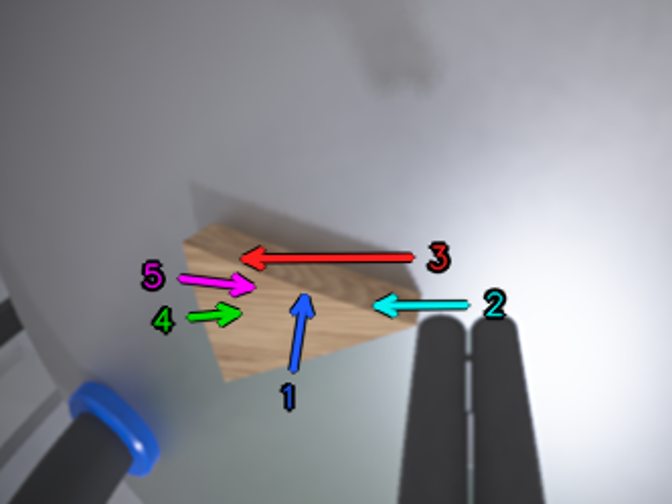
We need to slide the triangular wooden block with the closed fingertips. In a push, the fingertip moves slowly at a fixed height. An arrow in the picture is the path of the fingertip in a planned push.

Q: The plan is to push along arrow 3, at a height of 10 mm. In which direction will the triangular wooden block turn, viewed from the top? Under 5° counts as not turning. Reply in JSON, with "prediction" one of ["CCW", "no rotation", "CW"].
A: {"prediction": "CCW"}

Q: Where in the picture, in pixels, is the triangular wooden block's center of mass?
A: [275, 307]

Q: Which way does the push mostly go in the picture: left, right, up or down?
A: left

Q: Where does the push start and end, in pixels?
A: From [410, 257] to [245, 258]
